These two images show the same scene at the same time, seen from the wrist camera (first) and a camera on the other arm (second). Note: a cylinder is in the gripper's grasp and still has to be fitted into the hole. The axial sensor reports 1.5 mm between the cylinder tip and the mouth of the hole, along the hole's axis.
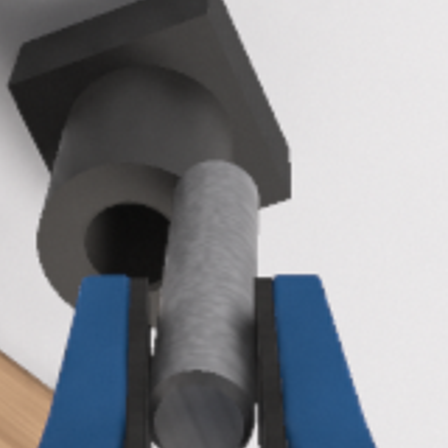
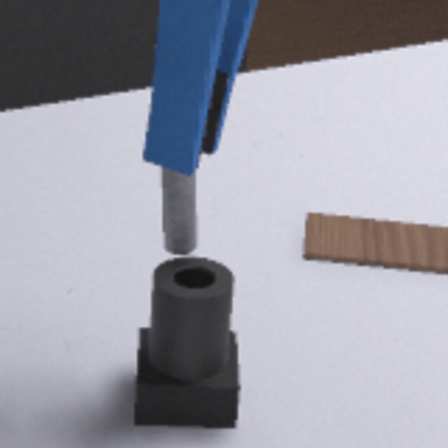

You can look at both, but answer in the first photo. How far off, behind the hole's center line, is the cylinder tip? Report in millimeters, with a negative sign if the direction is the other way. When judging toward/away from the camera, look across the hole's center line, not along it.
-8.7
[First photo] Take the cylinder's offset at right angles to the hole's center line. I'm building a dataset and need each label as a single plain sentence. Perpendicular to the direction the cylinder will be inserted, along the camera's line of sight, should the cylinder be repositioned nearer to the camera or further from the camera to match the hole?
It should be repositioned further from the camera.
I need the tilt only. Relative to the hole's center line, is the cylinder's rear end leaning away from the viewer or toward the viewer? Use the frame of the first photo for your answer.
Toward
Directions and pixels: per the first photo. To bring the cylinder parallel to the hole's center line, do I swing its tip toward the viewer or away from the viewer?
Toward
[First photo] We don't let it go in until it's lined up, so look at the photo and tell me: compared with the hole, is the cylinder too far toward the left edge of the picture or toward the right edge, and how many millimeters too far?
Toward the right edge, 8.4 mm
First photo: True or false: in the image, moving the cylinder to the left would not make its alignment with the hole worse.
True
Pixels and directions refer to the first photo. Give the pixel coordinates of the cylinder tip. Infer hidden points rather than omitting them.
(216, 196)
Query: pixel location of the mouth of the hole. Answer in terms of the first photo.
(131, 248)
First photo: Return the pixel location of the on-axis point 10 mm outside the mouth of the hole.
(123, 298)
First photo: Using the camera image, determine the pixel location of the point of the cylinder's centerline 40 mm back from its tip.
(200, 399)
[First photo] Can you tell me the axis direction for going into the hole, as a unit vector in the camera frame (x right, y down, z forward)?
[0.14, -0.36, 0.92]
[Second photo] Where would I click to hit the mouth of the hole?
(193, 276)
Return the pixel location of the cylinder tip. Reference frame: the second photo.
(180, 249)
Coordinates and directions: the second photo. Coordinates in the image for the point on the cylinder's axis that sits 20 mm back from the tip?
(178, 180)
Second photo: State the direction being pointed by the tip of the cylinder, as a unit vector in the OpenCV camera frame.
[0.01, 0.90, 0.43]
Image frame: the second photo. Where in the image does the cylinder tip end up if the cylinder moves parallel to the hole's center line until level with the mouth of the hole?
(180, 253)
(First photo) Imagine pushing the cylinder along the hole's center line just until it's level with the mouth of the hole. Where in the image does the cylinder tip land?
(217, 189)
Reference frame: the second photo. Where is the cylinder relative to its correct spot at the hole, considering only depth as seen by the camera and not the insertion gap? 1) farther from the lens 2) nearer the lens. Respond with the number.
1
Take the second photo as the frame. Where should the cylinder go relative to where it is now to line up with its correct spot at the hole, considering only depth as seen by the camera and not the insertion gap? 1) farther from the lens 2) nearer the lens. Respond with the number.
2
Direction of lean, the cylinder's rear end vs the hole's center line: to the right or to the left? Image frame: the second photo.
Left
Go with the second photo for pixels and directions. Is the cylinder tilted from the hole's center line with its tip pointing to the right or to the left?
Right
